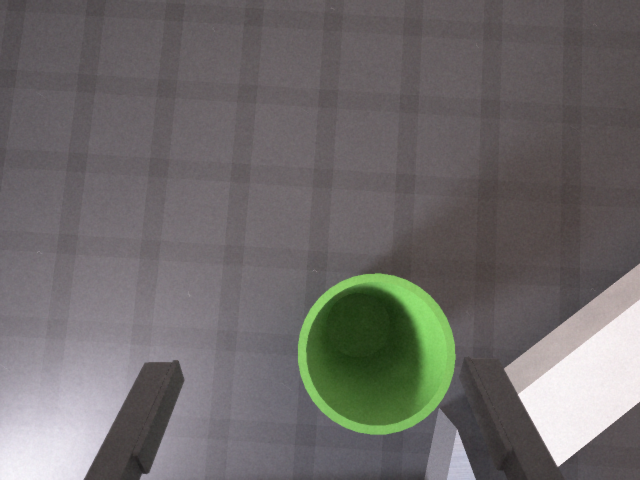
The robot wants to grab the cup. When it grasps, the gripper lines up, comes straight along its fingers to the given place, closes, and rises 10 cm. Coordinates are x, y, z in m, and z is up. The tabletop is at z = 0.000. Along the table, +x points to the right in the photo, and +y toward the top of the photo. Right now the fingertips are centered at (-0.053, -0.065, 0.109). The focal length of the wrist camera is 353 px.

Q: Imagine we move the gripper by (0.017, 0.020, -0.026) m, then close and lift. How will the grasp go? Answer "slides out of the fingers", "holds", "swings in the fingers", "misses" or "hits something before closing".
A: misses
